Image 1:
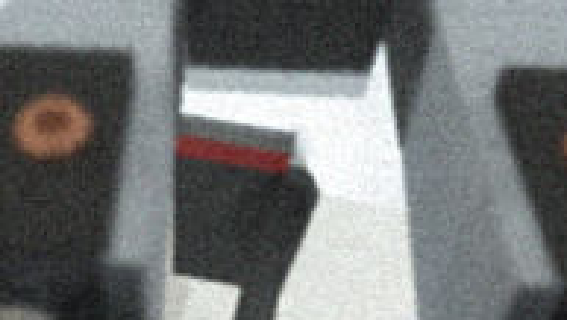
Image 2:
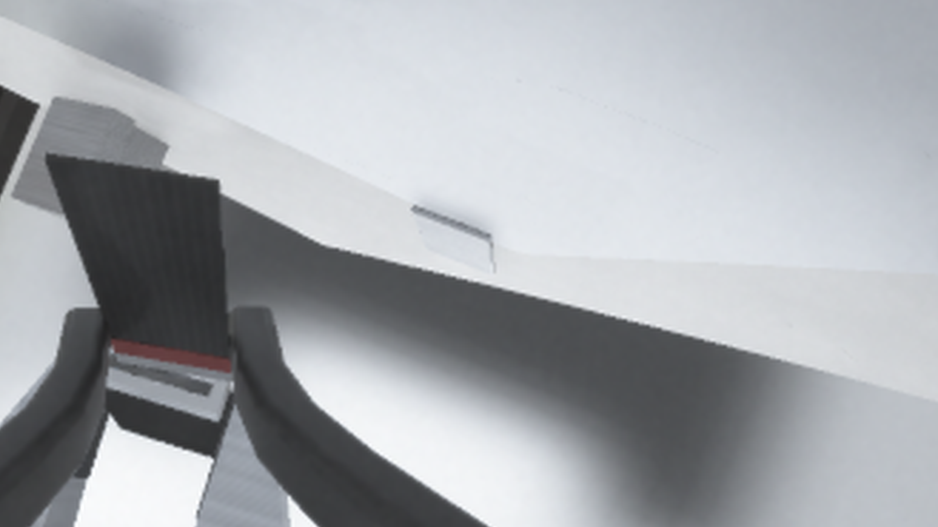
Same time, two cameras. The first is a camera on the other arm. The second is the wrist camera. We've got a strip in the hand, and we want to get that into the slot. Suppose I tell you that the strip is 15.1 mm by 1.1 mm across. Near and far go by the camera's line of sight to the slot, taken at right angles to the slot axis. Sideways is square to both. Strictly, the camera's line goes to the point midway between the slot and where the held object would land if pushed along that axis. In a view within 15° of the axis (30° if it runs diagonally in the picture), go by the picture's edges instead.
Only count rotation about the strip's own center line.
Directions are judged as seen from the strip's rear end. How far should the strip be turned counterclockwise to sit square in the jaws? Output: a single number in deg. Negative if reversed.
12

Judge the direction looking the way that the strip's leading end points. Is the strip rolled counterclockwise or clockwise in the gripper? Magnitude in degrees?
12° clockwise

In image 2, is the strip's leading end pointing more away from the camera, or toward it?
away
